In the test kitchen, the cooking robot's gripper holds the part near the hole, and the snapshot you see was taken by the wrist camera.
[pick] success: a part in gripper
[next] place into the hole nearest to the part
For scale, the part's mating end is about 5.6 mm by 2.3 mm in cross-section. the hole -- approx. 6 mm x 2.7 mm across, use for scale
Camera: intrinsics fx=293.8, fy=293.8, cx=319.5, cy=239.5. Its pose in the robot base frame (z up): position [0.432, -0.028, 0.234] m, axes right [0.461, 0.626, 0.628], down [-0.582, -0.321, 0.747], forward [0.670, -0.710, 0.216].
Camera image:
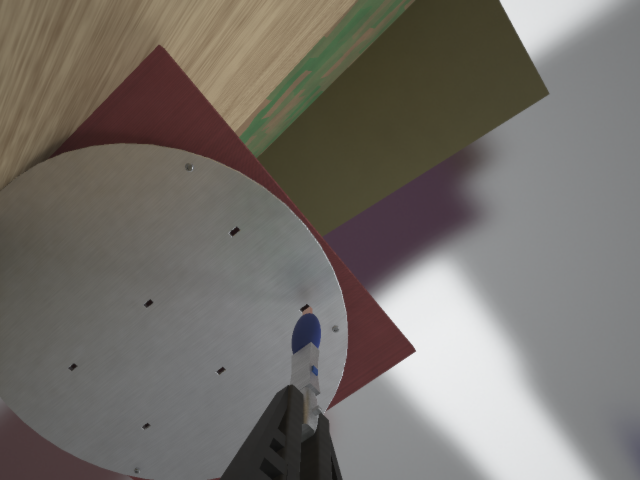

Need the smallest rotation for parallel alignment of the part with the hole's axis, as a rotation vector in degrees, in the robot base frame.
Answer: [0, 0, 0]
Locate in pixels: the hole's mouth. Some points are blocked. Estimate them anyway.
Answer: [304, 308]
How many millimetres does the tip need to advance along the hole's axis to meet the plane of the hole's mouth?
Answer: 6.6 mm
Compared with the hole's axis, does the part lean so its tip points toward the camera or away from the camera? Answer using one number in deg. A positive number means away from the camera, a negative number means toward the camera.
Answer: 0.0
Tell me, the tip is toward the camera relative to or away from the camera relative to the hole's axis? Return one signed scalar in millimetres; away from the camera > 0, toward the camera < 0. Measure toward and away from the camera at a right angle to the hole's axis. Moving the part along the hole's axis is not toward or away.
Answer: -2.7
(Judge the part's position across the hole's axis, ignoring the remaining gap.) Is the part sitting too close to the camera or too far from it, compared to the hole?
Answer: Too close
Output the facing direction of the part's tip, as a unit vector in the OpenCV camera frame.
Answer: [-0.01, -0.27, 0.96]
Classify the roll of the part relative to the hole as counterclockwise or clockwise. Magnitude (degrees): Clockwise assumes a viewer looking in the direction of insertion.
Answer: Unclear from this view: somewhere between 20.0° clockwise and 8.0° counterclockwise. A closer look or another angle would help.
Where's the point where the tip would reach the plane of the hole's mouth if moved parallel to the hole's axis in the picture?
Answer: [308, 304]
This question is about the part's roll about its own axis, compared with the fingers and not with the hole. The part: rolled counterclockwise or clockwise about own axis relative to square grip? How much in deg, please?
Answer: Can't tell exactly from this view: somewhere between 10.0° clockwise and 19.0° counterclockwise. A closer look or another angle would help.
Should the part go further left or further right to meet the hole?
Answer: left
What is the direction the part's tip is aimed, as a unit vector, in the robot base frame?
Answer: [0.79, -0.61, 0.00]
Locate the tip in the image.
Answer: [307, 310]
